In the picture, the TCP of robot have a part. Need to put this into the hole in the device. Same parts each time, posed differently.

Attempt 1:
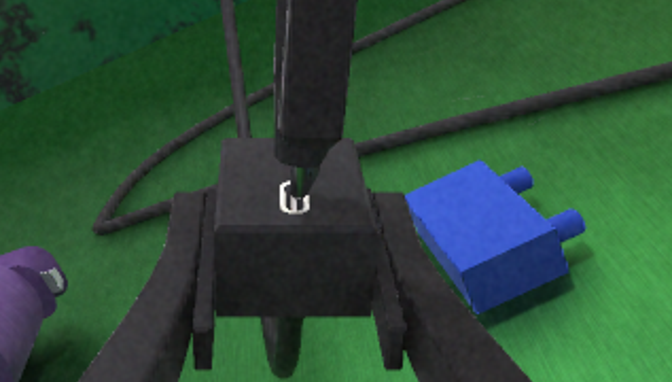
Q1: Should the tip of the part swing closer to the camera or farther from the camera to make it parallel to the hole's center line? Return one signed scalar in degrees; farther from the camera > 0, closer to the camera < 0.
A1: -10

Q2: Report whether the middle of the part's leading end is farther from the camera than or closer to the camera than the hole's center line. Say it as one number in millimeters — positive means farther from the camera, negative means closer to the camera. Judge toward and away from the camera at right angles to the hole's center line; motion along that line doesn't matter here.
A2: -0.3

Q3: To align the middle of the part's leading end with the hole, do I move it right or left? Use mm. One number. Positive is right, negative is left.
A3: -1.6

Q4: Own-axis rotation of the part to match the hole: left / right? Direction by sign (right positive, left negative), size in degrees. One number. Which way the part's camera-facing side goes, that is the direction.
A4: 22

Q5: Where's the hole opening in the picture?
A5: [294, 197]

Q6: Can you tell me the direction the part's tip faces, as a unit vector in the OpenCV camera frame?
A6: [0.00, 0.81, 0.58]

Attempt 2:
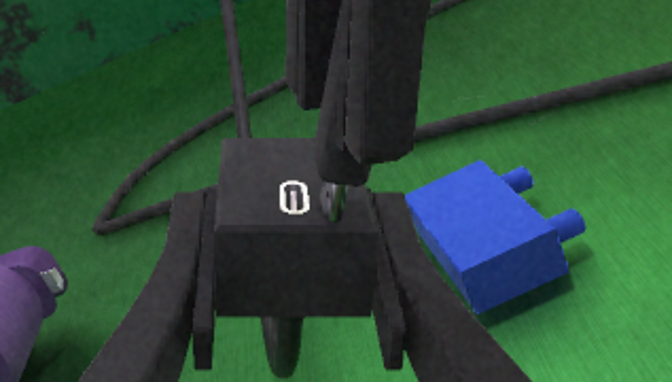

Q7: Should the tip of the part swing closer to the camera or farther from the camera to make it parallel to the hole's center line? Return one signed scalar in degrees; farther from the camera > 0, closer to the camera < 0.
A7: 1

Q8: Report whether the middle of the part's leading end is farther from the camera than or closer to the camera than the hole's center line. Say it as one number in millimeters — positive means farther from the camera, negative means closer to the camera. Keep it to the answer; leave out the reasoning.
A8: -3.7

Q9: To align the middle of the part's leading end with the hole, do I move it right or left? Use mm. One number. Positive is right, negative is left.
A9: -5.5

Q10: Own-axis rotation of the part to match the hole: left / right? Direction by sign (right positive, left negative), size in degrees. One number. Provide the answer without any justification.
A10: -3

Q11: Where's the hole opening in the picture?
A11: [294, 197]

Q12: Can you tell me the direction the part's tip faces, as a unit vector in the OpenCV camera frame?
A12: [-0.14, 0.89, 0.44]

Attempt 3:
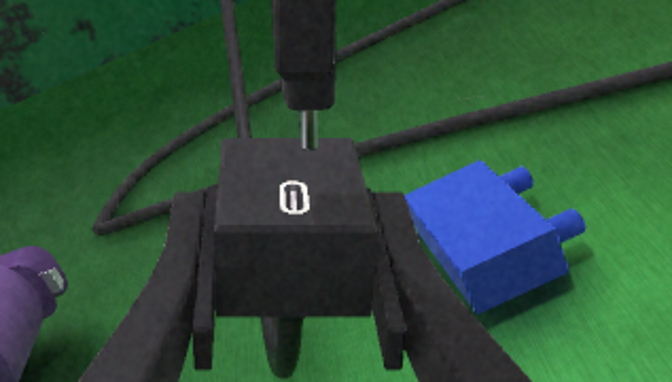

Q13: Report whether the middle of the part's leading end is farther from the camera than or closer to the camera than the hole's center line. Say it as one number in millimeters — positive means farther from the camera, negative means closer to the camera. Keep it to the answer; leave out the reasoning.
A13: 2.8

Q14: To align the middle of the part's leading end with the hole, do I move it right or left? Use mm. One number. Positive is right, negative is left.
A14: -1.8

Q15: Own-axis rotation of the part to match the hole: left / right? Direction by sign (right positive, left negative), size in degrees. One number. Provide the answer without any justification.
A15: -3

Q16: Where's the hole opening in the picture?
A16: [294, 197]

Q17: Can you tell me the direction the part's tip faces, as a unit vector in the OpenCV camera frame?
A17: [0.03, 0.90, 0.44]

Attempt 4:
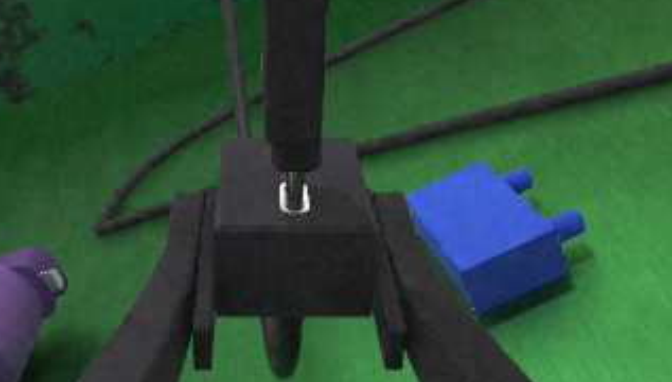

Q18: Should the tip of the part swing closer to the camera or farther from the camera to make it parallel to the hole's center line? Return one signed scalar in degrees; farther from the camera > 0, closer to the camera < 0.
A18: 0

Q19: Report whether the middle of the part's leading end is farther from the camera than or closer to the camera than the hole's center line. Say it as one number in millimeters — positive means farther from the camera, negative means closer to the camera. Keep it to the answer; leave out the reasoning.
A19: 0.0

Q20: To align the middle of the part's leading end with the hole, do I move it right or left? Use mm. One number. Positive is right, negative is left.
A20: 0.0

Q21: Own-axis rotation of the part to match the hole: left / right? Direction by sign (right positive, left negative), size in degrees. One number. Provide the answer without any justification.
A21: 0

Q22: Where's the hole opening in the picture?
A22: [294, 197]

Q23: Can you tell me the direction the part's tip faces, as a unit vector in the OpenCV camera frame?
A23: [0.00, 0.90, 0.44]

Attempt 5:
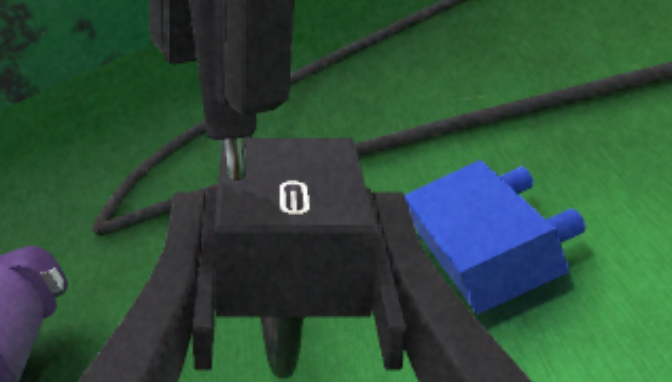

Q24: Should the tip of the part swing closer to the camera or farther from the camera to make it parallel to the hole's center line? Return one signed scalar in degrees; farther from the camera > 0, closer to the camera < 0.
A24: 6

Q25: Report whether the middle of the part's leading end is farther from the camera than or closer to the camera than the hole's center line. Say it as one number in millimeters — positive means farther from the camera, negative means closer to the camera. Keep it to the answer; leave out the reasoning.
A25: 0.6

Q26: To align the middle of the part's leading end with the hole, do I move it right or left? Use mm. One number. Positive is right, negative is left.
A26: 8.6

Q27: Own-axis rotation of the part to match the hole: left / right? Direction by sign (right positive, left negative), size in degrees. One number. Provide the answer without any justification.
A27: 1

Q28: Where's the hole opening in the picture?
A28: [294, 197]

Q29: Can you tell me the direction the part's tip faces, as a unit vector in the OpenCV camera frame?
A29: [0.10, 0.93, 0.35]

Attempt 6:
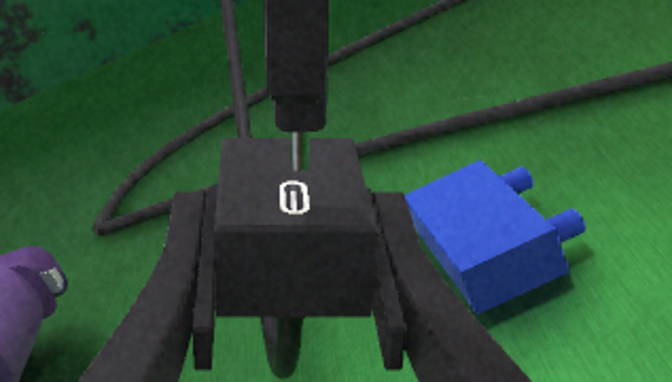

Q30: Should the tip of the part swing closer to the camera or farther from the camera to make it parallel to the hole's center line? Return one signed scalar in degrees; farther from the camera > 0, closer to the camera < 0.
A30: 0

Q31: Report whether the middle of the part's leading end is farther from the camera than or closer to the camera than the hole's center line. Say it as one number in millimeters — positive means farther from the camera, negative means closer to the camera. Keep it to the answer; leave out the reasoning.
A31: -1.7

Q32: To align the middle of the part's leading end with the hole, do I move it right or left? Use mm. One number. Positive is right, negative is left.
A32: -0.6

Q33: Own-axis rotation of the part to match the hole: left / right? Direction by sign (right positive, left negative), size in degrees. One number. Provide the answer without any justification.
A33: 0

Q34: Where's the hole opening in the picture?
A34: [294, 197]

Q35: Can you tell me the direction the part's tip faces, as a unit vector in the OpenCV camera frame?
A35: [0.02, 0.90, 0.44]

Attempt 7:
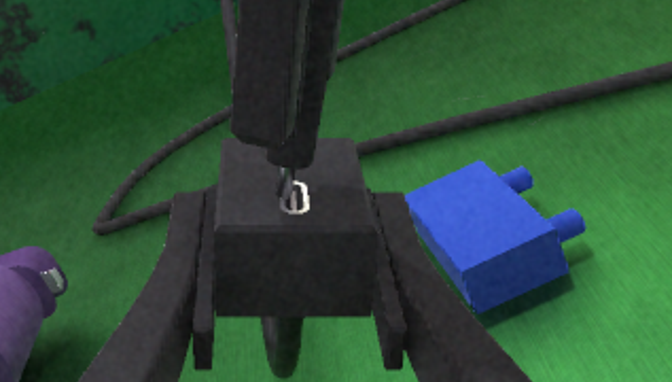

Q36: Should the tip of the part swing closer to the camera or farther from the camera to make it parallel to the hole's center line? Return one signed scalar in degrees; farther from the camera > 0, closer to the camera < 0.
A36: -8

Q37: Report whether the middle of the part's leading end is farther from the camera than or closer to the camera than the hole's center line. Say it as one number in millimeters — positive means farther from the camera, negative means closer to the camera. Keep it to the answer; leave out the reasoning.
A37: 2.7

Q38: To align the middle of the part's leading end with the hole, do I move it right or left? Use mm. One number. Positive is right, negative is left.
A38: 1.5

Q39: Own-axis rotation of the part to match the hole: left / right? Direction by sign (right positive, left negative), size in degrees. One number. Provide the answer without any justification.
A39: 6

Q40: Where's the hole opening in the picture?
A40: [294, 197]

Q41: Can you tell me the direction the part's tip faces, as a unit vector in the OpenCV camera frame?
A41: [-0.10, 0.82, 0.57]
